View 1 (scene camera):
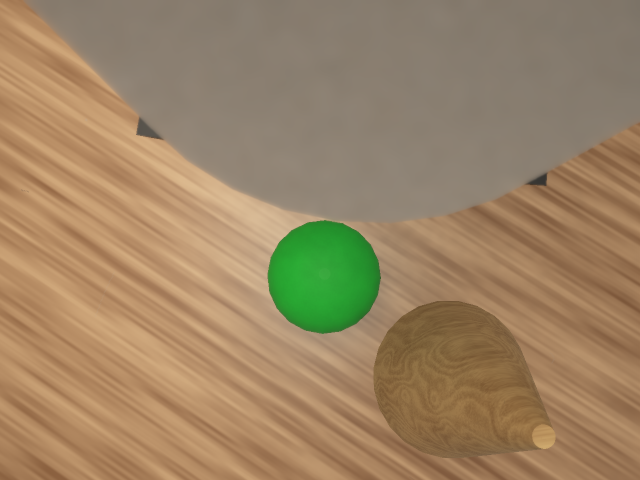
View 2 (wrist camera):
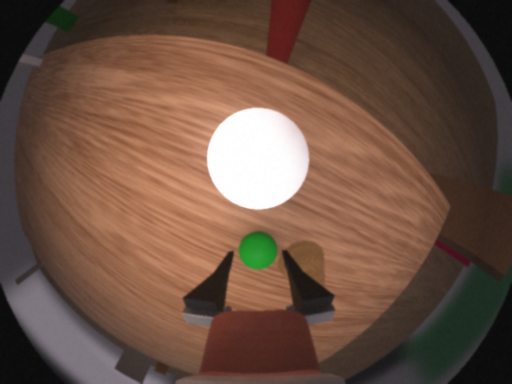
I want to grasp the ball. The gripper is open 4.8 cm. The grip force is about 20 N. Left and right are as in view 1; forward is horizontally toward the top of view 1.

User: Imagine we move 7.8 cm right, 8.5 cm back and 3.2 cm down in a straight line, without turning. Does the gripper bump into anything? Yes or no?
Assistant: Yes
